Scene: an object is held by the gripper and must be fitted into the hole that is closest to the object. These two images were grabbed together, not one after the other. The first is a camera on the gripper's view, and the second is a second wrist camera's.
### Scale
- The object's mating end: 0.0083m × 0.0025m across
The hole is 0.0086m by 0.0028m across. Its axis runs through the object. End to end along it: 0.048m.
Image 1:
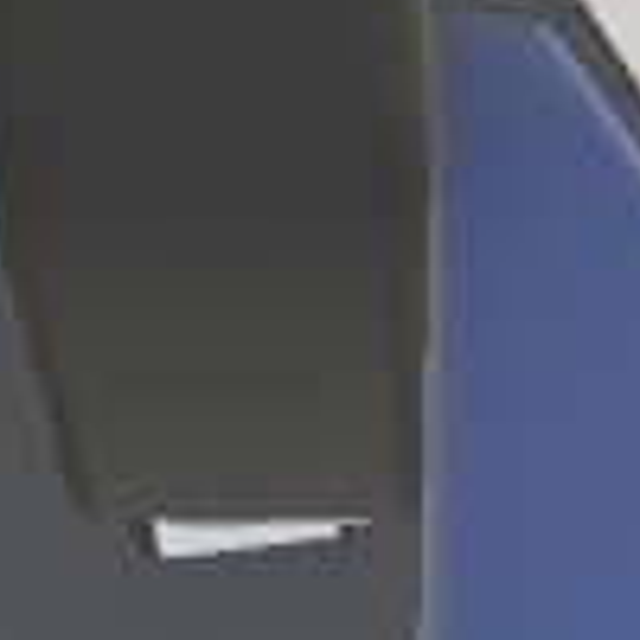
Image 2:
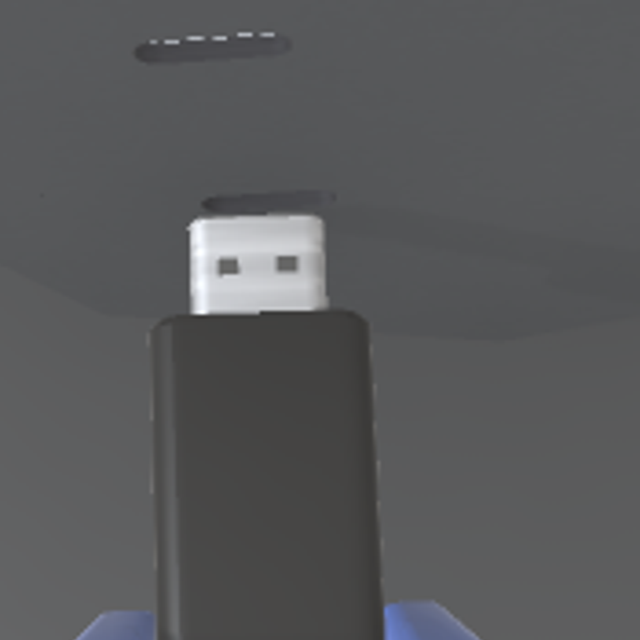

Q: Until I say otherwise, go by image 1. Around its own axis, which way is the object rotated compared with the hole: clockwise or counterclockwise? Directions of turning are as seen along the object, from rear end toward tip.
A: Clockwise

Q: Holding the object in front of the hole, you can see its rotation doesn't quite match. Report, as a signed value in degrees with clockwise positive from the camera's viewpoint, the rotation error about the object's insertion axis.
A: +7.5 degrees

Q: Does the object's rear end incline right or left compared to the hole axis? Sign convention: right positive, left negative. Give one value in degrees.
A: -0.5

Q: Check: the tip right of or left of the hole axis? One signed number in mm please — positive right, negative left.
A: 0.9

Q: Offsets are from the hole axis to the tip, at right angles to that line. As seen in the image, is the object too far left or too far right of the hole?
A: Too far right

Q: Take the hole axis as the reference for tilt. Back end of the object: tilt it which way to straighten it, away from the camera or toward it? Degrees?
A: Toward the camera, 3.1°

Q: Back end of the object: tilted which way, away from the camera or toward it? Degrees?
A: Away from the camera, 3.1°

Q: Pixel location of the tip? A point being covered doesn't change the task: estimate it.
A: (267, 496)

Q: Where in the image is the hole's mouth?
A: (245, 511)

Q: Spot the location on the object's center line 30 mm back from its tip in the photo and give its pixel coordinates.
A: (199, 86)

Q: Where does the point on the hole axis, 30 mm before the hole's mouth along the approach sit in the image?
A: (189, 154)

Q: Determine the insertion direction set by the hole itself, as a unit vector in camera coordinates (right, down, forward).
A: [-0.02, 0.36, 0.93]

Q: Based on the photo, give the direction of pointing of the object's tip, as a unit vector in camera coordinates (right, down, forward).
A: [0.00, 0.41, 0.91]

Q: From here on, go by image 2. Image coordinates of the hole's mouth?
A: (269, 201)

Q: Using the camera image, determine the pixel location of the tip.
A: (256, 220)

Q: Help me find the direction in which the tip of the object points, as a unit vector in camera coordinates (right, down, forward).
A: [-0.04, -0.97, 0.23]

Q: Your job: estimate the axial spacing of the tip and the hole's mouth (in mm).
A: 1.2 mm

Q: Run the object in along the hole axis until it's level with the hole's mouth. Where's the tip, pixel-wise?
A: (255, 202)

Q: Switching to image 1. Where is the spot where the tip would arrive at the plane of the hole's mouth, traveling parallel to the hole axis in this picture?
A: (269, 508)
